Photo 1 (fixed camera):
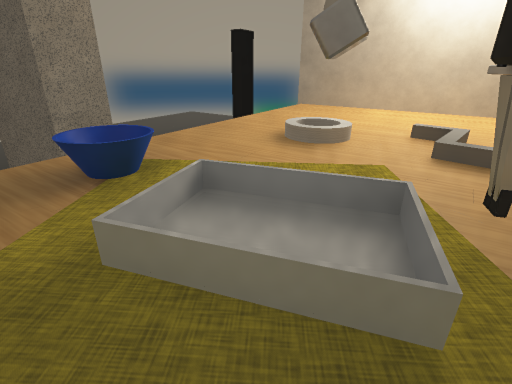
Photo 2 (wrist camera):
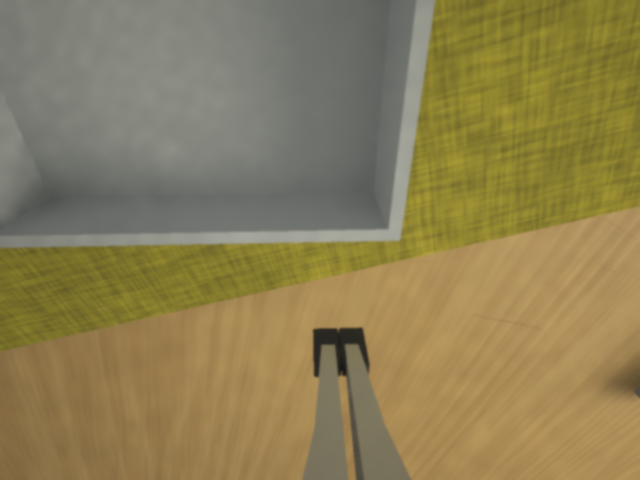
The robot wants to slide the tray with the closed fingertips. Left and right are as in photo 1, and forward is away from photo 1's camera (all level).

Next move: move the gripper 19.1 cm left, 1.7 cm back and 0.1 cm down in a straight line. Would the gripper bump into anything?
Yes.
